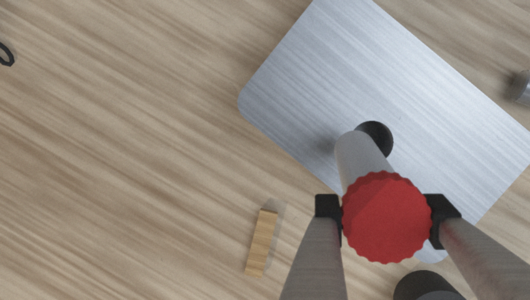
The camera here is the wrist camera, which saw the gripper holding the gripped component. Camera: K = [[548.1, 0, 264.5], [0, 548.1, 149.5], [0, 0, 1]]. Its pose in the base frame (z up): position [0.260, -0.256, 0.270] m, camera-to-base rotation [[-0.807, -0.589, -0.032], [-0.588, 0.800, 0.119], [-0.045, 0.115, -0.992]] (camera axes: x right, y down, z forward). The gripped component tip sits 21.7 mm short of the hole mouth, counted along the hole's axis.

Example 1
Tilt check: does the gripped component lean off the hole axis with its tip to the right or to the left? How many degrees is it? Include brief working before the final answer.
Tip at [354, 150]
50 mm back along its center line: [368, 180]
If it were straight, that would be at [375, 170]
The difference has a component of 7.1 px to the left
At about 3.57 px/mm, that's 7.1 / 3.57 = 2.0 mm
Its rear end leans asin(2.0 / 50) = 2° that way, so its tip points to the right
Answer: right, 2°
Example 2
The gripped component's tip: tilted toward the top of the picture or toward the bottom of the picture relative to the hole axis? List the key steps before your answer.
Tip at [354, 150]
50 mm back along its center line: [368, 180]
If it were straight, that would be at [375, 170]
The difference has a component of 9.9 px toward the bottom of the picture
At about 3.5 px/mm, that's 9.9 / 3.5 = 2.8 mm
Its rear end leans asin(2.8 / 50) = 3° that way, so its tip points toward the top of the picture
Answer: up
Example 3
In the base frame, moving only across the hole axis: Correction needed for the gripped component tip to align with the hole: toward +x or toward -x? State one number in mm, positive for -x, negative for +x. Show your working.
Move to the right ≈ 9.4 mm, along [-0.81, -0.59, 0.00]
Move toward the bottom of the picture ≈ -0.8 mm, along [-0.59, 0.81, 0.00]
x: 9.4 × -0.81 + -0.8 × -0.59 = -7.1 mm
Answer: 7.1
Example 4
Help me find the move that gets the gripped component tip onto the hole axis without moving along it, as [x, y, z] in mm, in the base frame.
[-7.1, -6.2, 0.0]
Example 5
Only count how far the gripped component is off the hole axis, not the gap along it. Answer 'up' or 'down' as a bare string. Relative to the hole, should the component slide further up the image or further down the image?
up
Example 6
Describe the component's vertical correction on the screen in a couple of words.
Move it up
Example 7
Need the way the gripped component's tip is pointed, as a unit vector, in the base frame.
[0.00, -0.07, -1.00]
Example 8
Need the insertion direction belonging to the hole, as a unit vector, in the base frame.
[0.00, 0.00, -1.00]
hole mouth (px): [371, 142]
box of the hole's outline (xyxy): [349, 120, 393, 164]
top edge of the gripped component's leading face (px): [355, 132]
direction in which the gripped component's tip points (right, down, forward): [0.08, -0.17, 0.98]
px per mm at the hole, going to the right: 2.5
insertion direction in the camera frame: [0.04, -0.12, 0.99]
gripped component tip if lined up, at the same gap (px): [380, 148]
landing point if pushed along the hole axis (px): [348, 144]
